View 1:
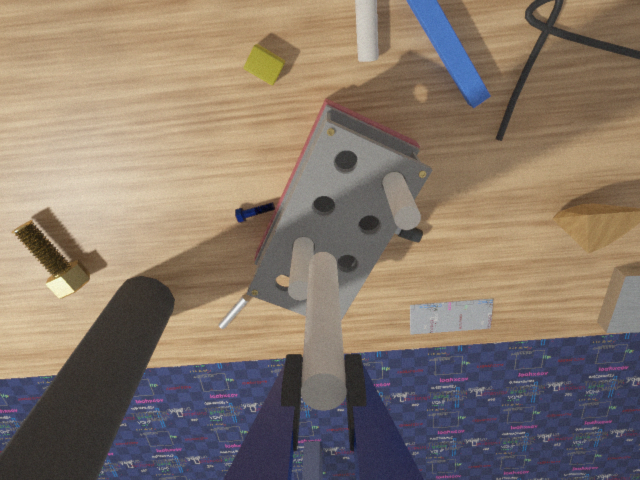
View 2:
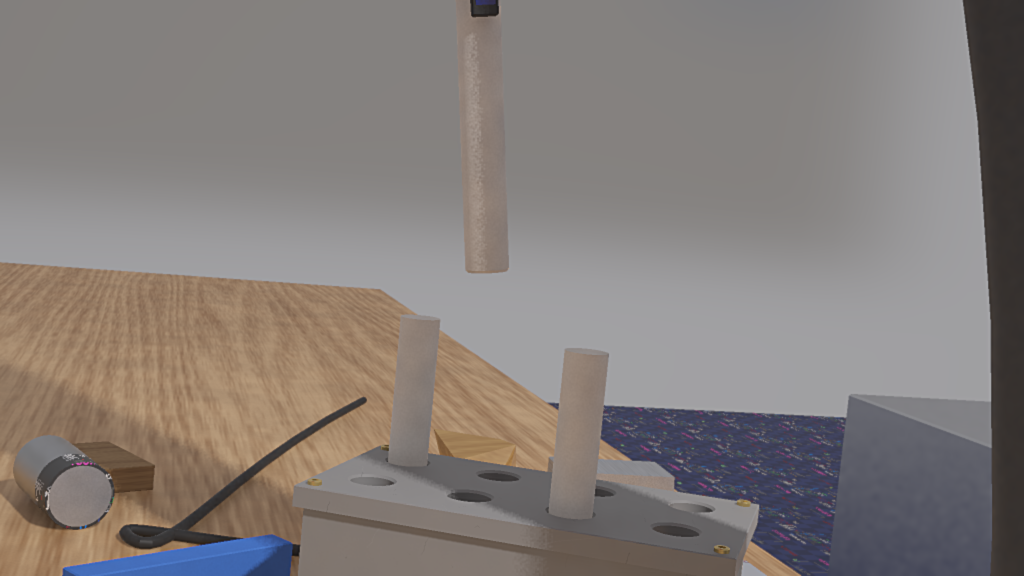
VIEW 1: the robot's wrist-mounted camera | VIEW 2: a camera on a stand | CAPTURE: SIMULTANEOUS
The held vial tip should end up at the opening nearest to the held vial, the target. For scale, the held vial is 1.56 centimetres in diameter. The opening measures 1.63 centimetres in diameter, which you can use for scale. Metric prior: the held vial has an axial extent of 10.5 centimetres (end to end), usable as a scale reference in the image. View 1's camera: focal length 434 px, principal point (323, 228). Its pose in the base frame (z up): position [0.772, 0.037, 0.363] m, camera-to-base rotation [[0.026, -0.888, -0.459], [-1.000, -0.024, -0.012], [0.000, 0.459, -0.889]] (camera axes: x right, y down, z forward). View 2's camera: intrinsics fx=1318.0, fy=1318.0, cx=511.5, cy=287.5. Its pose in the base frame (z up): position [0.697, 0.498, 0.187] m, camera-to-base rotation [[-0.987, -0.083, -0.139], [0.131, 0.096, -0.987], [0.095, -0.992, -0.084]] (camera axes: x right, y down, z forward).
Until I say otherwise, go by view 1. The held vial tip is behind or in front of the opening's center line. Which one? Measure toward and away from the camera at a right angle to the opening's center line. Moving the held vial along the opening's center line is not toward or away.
in front
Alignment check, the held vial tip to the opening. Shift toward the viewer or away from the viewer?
away
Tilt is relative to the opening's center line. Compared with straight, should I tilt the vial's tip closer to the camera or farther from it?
Closer to the camera.
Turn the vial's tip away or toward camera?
toward
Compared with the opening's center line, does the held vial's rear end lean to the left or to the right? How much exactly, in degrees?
0°
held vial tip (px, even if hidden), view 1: (322, 263)
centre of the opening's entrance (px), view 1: (324, 206)
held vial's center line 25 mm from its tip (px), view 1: (323, 284)
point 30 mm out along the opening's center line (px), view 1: (324, 224)
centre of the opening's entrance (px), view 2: (469, 495)
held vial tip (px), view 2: (487, 271)
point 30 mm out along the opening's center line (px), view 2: (477, 413)
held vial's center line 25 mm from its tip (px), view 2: (484, 201)
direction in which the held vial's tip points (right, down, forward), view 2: [0.03, 0.99, 0.10]
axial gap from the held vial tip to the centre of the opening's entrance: 0.0814 m
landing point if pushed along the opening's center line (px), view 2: (466, 495)
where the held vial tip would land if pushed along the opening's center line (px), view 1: (323, 204)
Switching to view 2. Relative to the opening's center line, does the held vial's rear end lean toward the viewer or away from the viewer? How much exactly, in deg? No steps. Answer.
toward, 1°
